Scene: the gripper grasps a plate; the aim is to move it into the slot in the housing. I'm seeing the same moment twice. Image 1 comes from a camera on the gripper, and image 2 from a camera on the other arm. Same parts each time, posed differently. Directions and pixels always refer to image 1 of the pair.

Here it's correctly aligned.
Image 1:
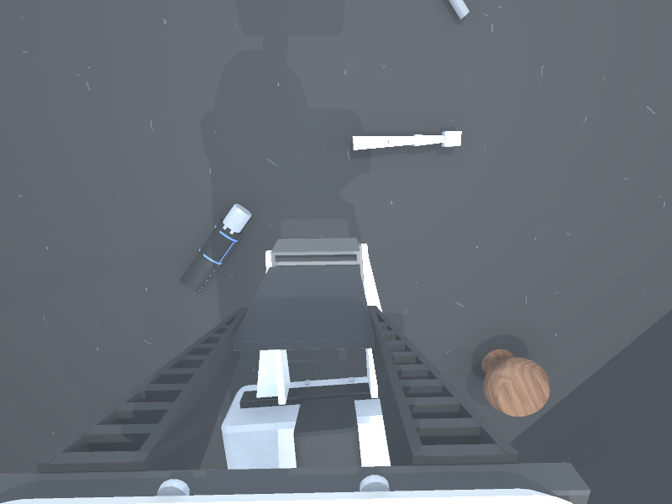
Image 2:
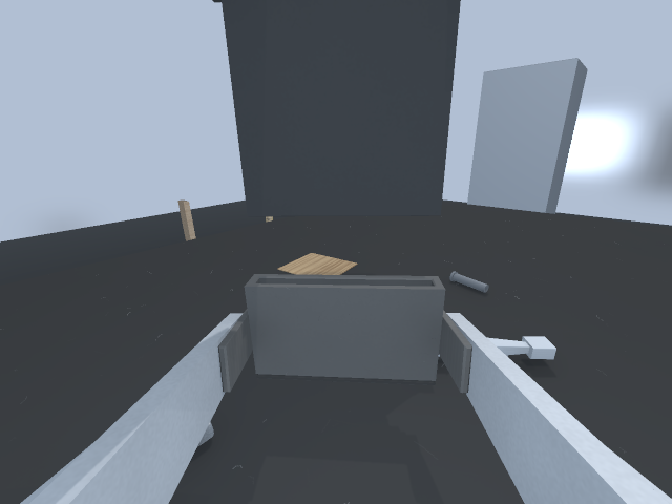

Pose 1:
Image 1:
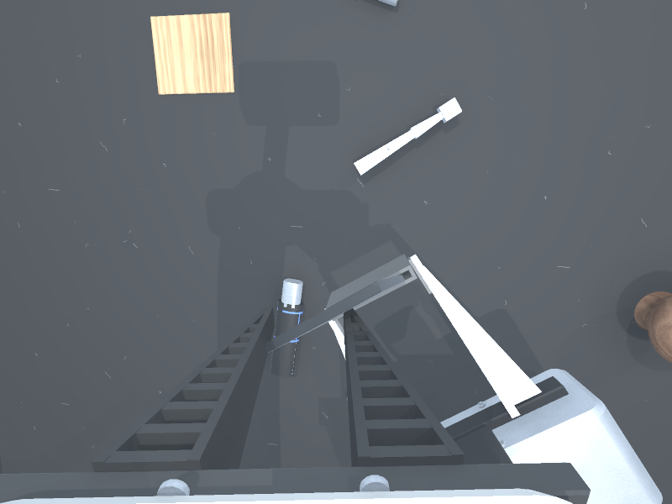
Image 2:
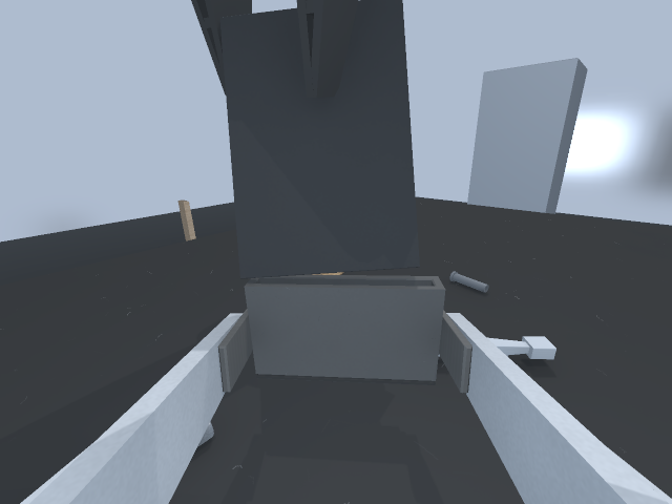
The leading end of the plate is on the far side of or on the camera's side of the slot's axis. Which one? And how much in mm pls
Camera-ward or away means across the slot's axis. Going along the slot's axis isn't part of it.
Far side, 2.0 mm
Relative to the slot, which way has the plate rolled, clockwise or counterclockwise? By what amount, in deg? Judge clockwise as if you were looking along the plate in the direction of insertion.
Counterclockwise, 2°
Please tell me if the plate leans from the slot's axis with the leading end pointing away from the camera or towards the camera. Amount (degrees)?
Away, 14°
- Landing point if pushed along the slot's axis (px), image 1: (364, 297)
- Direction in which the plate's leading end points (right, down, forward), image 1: [0.31, 0.04, 0.95]

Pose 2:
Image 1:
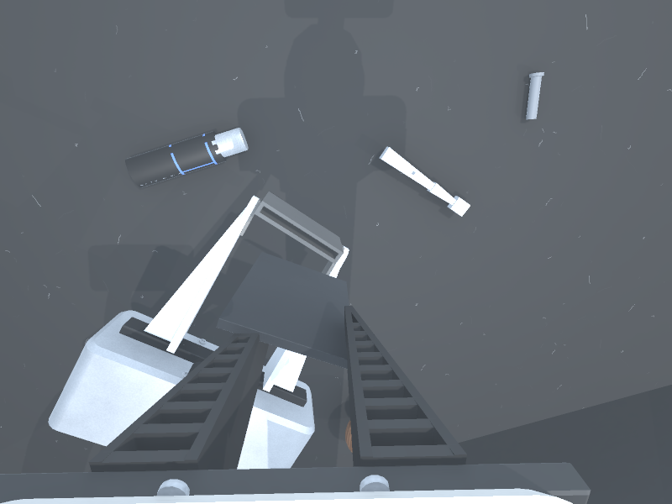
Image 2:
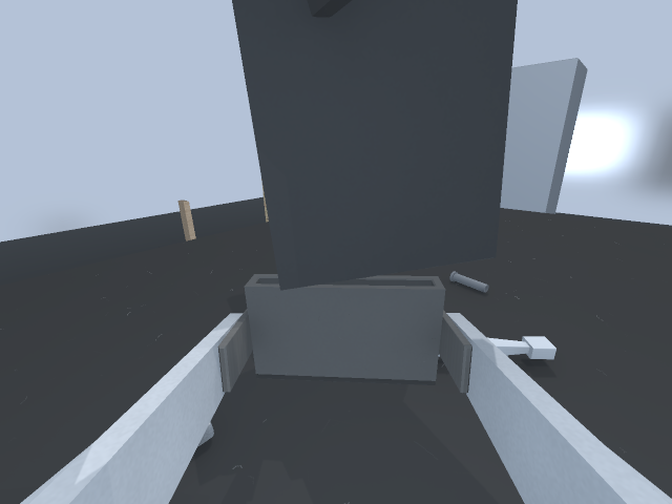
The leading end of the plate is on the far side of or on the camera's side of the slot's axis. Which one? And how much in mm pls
Far side, 17.7 mm
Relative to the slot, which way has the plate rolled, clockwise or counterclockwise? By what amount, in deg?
Counterclockwise, 14°
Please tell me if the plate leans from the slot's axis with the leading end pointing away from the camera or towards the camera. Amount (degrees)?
Away, 2°
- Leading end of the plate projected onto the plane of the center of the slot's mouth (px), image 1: (304, 263)
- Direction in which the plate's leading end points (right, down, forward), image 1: [-0.01, -0.31, 0.95]

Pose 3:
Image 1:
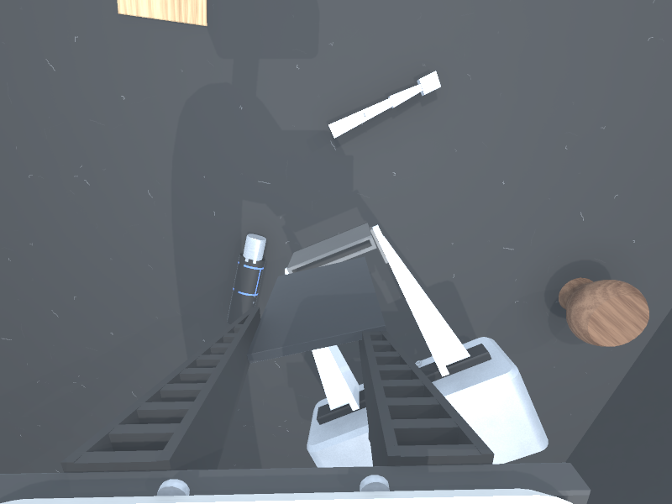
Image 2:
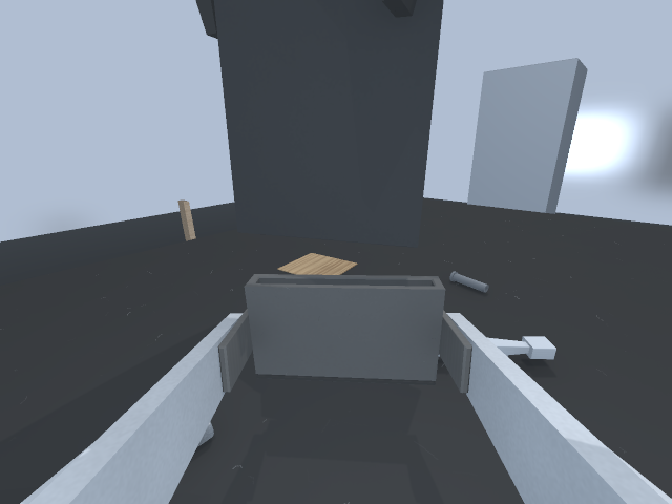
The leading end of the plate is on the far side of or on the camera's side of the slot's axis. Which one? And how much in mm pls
Far side, 2.5 mm
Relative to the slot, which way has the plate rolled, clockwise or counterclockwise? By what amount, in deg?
Clockwise, 10°
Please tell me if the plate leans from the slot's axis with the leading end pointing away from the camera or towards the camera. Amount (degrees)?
Away, 1°
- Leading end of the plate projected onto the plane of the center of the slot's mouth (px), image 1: (323, 261)
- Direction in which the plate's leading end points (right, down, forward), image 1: [-0.01, -0.31, 0.95]
